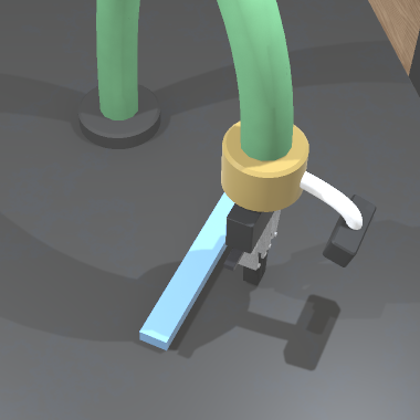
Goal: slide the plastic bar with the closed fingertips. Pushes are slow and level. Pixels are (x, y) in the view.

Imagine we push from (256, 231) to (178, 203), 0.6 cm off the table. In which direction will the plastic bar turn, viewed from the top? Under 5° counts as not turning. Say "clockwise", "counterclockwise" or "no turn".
counterclockwise
